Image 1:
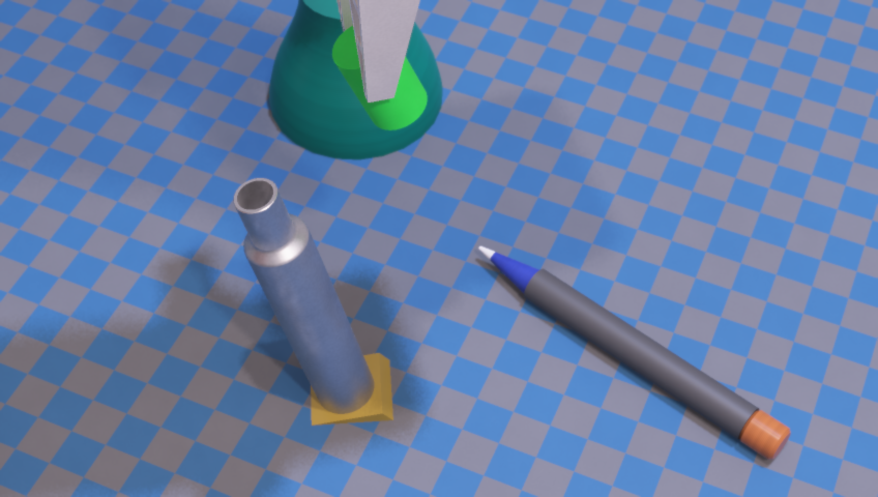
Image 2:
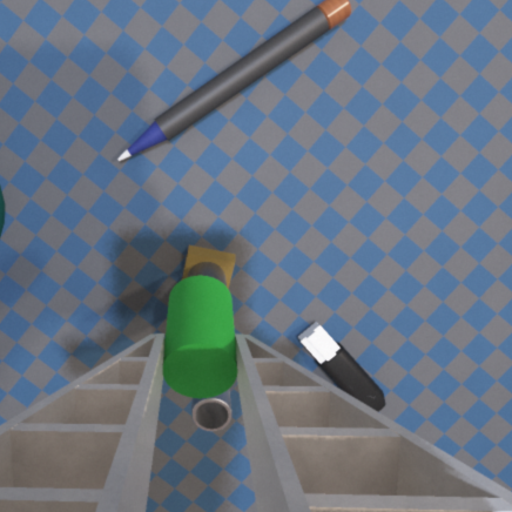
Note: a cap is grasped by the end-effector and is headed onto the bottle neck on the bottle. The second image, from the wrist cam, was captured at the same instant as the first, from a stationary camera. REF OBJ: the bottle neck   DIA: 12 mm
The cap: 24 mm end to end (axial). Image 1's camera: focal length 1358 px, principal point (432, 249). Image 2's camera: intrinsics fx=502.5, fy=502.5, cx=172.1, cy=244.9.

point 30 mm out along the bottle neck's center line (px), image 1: (218, 117)
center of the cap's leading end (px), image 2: (200, 300)

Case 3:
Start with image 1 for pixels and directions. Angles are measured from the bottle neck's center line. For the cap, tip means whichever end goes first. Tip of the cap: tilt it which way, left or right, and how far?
10° to the left

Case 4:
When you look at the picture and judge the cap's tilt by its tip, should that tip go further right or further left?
The tip should go further left.
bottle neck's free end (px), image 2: (211, 415)
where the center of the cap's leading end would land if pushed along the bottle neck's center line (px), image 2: (200, 284)
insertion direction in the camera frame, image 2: [0.05, -0.36, 0.93]
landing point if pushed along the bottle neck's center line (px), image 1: (406, 131)
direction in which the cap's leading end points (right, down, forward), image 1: [0.36, 0.54, 0.76]
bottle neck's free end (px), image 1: (255, 195)
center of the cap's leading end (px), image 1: (399, 106)
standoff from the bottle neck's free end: 9.4 mm

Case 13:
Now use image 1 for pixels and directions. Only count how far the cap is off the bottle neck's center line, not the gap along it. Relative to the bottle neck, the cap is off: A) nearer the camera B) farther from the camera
B

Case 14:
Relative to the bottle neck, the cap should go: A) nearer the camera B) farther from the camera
A
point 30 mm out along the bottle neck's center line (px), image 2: (215, 499)
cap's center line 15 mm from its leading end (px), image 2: (200, 341)
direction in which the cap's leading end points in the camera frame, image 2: [0.05, -0.51, 0.86]

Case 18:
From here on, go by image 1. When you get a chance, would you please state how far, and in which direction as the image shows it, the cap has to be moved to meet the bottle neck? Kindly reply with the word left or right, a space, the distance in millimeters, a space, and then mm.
left 43.0 mm
